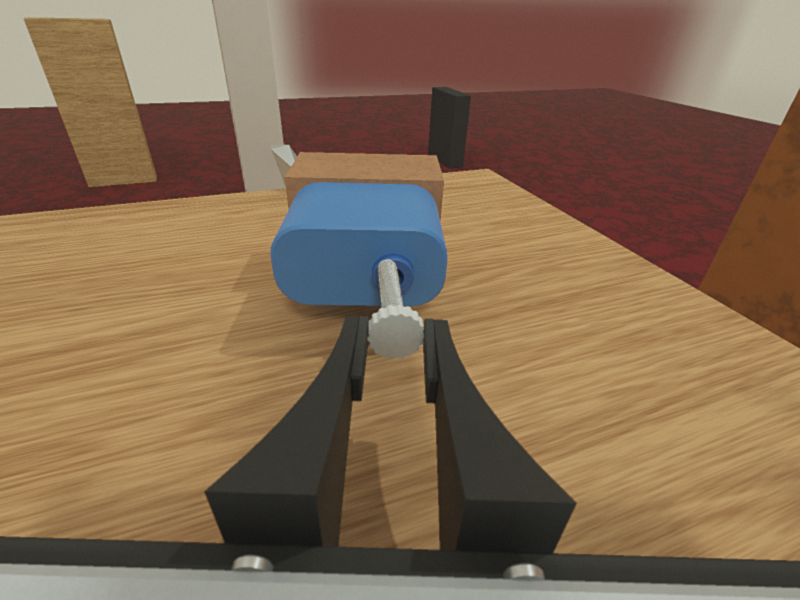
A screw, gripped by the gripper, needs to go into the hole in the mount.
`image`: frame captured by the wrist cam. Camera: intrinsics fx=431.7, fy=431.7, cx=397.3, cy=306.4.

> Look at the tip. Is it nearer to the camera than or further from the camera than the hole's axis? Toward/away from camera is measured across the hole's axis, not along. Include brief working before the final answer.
Tip at (387, 267), hole at (392, 277)
Gap along the axis ≈ 3.0 mm
Pushed straight in, it lands at (387, 262)
Its miss has a component of 15.1 px nearer to the camera
Scale that way ≈ 2.66 px/mm
Offset = 15.1 / 2.66 = 5.7 mm
Final answer: nearer
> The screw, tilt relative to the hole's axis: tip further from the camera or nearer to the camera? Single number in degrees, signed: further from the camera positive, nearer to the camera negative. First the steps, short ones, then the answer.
If it were straight, the screw would be seen about 30° from end-on
It's seen about 29° from end-on
Its tail end leans 30 - 29 = 1° nearer to the camera, so its tip points further from the camera
Final answer: 1
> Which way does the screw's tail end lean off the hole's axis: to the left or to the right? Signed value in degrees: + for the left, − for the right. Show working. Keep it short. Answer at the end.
Tip at (387, 267)
30 mm back along its center line: (394, 323)
If it were straight, that would be at (386, 324)
The difference has a component of 8.2 px to the right
At about 3.85 px/mm, that's 8.2 / 3.85 = 2.1 mm
Its tail end leans asin(2.1 / 30) = 4° that way, so its tip points to the left
Final answer: -4
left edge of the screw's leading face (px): (378, 267)
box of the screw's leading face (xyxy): [378, 259, 396, 275]
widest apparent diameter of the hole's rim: 22 px
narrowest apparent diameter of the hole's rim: 19 px
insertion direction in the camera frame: [-0.01, -0.57, 0.82]
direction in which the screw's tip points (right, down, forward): [-0.09, -0.56, 0.82]
